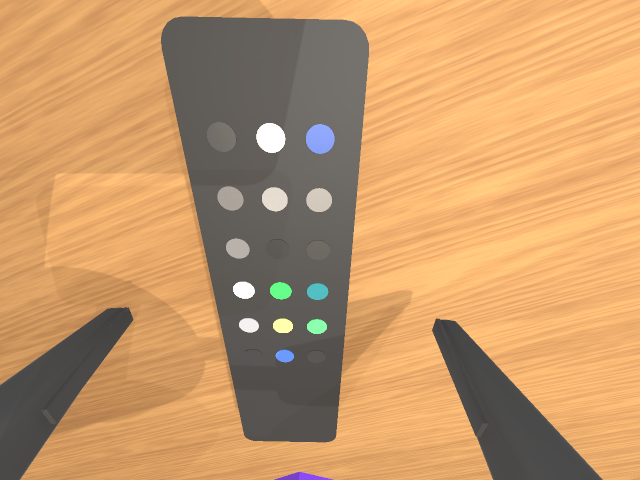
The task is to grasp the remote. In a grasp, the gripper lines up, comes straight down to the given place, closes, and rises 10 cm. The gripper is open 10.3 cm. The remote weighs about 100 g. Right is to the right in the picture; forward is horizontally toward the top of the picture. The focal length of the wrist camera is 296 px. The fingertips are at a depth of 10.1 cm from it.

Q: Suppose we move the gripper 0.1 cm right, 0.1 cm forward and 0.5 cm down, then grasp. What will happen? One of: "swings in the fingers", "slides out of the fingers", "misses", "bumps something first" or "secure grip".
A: secure grip
